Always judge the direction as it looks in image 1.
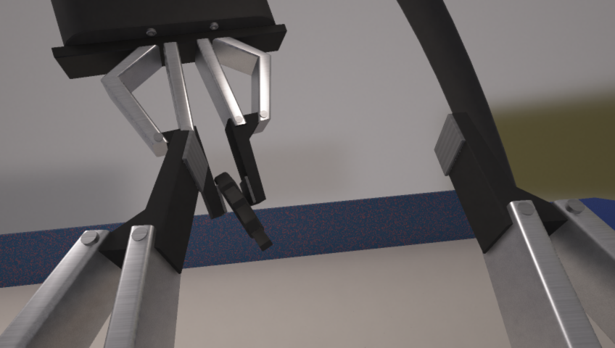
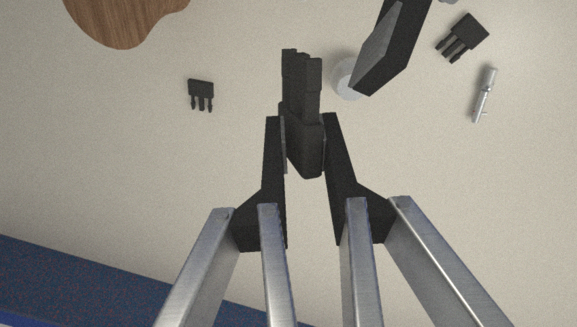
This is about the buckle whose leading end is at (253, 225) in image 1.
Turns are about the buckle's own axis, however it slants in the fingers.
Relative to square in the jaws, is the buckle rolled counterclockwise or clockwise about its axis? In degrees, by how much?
counterclockwise, 17 deg

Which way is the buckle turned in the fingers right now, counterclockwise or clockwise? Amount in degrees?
counterclockwise, 17 deg
